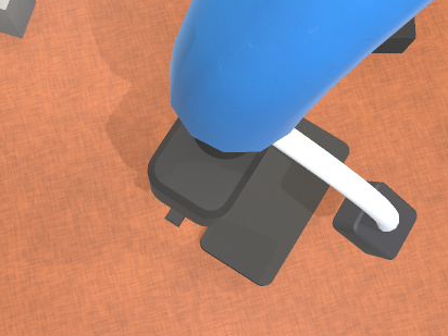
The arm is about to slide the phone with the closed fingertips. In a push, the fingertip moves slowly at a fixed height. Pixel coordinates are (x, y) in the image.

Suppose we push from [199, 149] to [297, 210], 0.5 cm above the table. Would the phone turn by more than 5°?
No

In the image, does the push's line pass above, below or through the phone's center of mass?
Through it

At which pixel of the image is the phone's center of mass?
[275, 196]

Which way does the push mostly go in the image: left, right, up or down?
right
